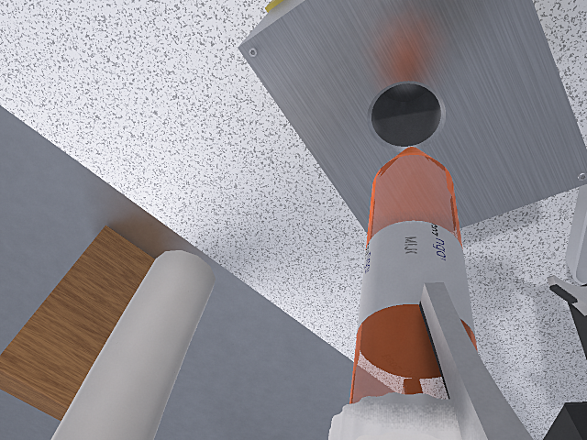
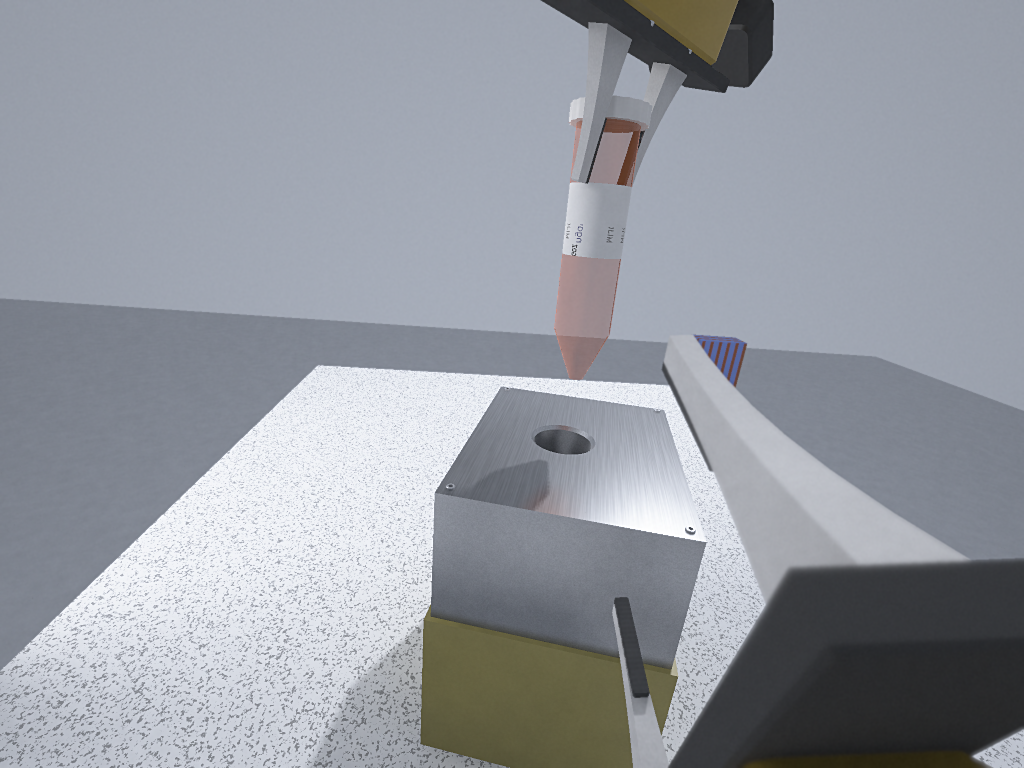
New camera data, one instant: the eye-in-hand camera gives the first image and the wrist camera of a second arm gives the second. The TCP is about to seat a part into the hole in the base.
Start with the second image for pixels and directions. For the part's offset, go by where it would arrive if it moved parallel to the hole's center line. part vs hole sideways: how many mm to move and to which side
2.3 mm, left

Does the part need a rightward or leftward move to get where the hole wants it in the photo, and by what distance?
Leftward, 2.3 mm

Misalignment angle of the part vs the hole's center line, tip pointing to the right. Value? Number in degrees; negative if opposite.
0
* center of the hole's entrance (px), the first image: [405, 118]
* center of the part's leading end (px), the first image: [411, 154]
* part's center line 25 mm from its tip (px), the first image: [412, 188]
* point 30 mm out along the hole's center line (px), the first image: [406, 148]
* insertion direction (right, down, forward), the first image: [0.18, -0.60, 0.78]
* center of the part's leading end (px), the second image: [575, 377]
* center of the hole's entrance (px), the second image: [563, 438]
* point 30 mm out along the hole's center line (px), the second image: [569, 389]
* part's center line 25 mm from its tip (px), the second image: [581, 332]
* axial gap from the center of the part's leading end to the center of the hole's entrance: 37.0 mm
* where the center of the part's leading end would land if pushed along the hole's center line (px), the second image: [567, 439]
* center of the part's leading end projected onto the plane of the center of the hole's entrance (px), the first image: [410, 115]

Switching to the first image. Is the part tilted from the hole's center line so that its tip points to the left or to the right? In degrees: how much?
1° right
